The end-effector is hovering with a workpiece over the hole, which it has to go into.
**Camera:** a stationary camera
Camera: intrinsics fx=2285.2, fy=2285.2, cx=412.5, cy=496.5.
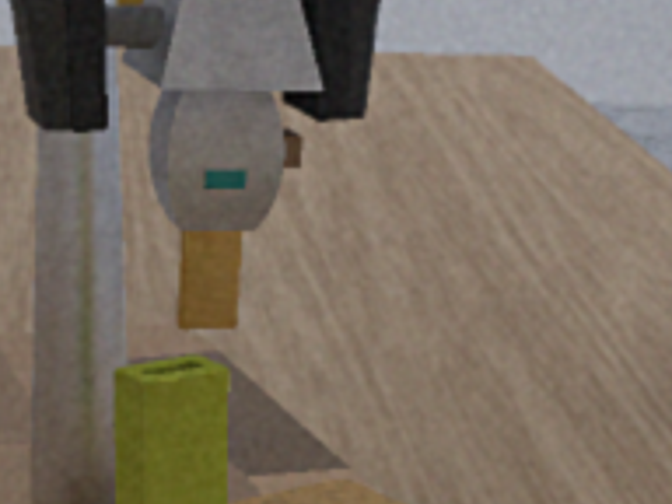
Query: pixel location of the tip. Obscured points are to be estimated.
(206, 327)

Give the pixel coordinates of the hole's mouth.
(171, 367)

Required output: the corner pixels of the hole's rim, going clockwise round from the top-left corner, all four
(136, 369), (193, 359), (206, 365), (149, 375)

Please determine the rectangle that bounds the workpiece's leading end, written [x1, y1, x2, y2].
[177, 324, 235, 329]

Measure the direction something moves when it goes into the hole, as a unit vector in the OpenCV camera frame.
[-0.04, 0.94, 0.33]

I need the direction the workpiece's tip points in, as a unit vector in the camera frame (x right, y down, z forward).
[-0.08, 0.94, 0.33]

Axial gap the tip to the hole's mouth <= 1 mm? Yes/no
no

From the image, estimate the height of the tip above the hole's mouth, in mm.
9.5 mm

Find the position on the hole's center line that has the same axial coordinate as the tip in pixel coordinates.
(172, 312)

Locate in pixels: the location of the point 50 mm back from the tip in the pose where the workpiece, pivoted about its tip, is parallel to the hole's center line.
(210, 15)

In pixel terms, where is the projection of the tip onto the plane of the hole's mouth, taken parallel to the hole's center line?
(206, 383)

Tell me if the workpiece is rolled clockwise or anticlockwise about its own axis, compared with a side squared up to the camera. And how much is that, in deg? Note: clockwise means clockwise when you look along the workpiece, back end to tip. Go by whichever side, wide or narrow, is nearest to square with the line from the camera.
anticlockwise, 17 deg

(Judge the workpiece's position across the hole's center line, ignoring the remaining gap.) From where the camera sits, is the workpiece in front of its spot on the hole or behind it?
in front

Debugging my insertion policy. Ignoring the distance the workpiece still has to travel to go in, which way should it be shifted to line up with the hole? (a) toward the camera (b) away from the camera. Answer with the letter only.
b

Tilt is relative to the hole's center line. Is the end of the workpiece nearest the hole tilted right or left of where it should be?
left

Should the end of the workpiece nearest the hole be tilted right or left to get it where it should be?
right

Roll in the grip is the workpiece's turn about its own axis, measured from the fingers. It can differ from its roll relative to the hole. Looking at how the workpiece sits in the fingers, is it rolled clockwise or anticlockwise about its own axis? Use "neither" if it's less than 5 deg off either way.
neither
